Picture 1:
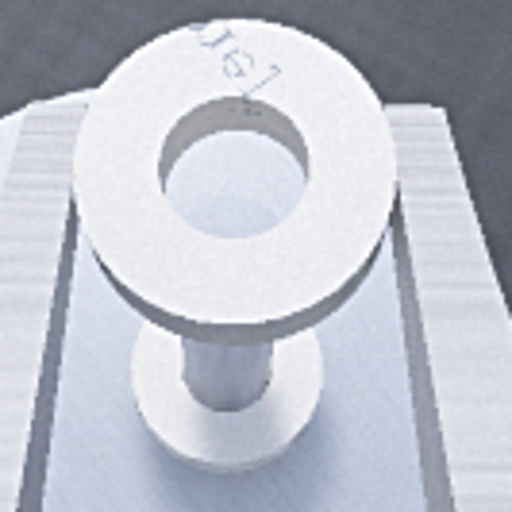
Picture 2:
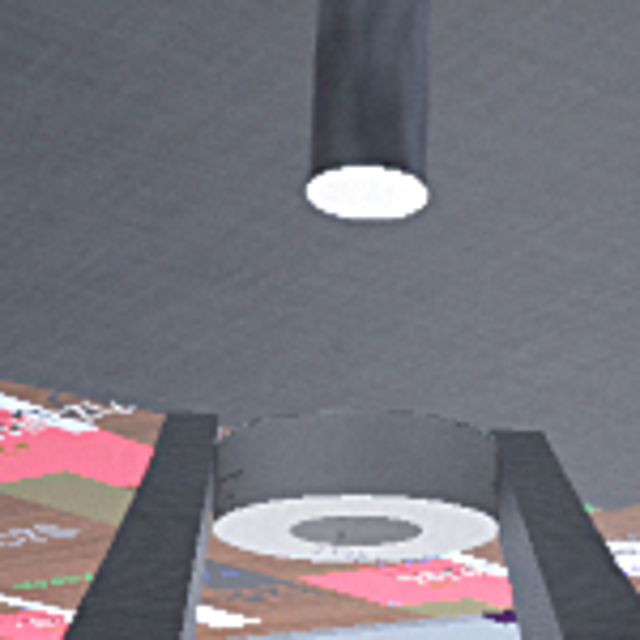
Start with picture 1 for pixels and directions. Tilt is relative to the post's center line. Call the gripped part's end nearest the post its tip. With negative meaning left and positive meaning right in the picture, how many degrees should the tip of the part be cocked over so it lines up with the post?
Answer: -2°
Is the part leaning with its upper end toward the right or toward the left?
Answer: Its upper end is leaning toward the left.
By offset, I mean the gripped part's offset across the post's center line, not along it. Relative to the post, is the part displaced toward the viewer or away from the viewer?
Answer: Toward the viewer
